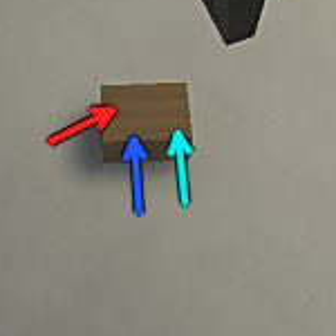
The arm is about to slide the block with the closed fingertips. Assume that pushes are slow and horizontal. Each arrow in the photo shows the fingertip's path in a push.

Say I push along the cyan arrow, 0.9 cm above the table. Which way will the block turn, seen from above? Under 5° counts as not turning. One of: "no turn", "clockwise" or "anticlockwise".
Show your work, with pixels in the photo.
The push goes from (185, 202) to (178, 134).
In the photo, it goes mostly up.
The center of mass is at (144, 122).
The push's line passes right of the center of mass.
Pushing up, right of the center of mass, turns it counterclockwise.
Answer: anticlockwise
